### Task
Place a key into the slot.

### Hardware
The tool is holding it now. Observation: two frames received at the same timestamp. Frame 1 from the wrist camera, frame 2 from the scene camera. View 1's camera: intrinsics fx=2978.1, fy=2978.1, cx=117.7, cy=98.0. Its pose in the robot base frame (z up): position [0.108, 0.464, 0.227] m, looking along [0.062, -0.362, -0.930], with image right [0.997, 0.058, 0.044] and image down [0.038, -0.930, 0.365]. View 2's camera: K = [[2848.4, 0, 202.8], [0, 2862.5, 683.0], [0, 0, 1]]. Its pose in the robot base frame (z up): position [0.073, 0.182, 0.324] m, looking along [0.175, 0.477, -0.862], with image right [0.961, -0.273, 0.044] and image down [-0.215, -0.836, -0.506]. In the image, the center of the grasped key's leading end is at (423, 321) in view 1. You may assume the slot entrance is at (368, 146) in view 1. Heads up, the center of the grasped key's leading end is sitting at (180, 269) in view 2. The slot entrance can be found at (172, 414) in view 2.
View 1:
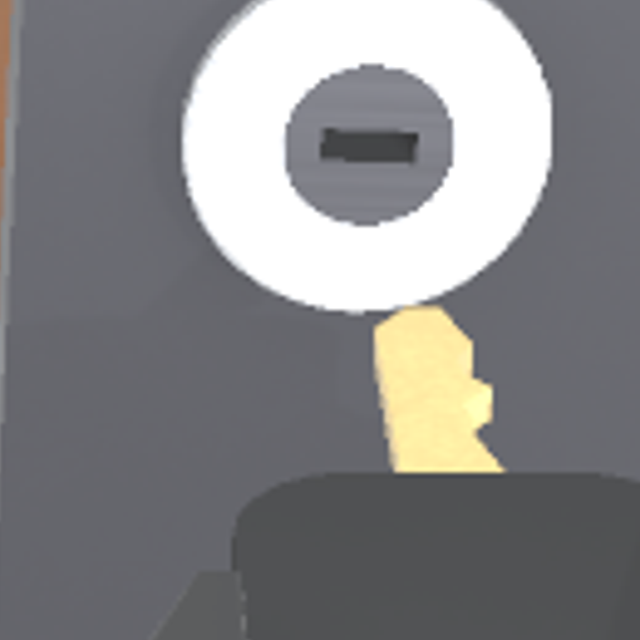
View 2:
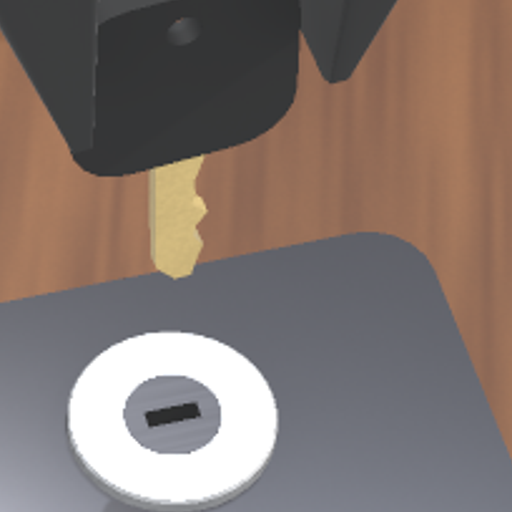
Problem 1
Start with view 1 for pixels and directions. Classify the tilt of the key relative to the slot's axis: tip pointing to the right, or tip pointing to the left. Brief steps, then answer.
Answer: Tip at (423, 321)
30 mm back along its center line: (476, 572)
If it were straight, that would be at (501, 565)
The difference has a component of 26.1 px to the left
At about 18.7 px/mm, that's 26.1 / 18.7 = 1.4 mm
Its rear end leans asin(1.4 / 30) = 3° that way, so its tip points to the right
=> right
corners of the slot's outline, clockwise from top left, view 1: (322, 128), (418, 132), (415, 163), (319, 160)
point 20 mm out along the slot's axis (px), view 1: (406, 261)
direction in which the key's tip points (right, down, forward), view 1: [0.00, -0.38, 0.93]
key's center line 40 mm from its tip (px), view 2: (179, 38)
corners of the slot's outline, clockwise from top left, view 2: (143, 412), (196, 401), (201, 417), (148, 428)
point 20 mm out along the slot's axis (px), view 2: (178, 317)
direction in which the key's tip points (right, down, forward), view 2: [-0.01, 0.48, 0.88]
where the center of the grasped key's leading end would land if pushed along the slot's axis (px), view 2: (171, 415)
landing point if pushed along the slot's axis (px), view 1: (366, 146)

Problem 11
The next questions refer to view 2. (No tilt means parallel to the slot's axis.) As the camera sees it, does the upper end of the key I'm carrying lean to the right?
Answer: No

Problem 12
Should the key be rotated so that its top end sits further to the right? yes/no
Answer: yes
